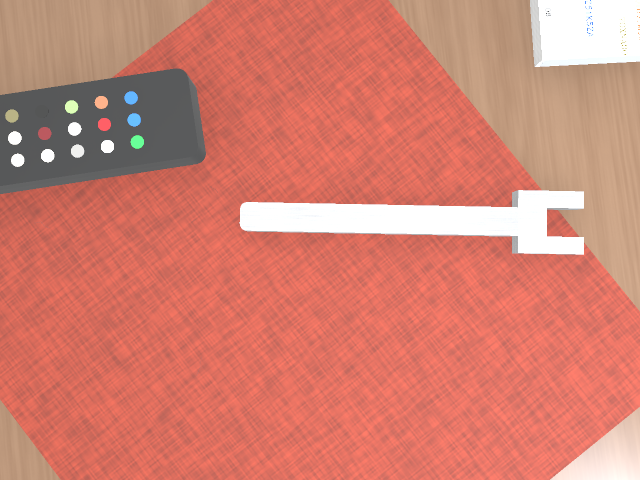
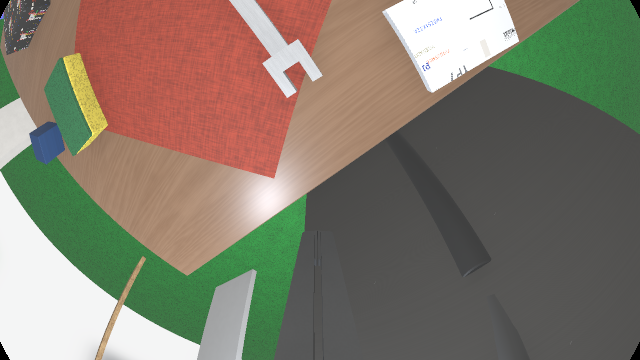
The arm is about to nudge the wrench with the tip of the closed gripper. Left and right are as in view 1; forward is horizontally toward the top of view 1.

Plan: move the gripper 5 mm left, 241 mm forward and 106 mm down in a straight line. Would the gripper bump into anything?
Yes
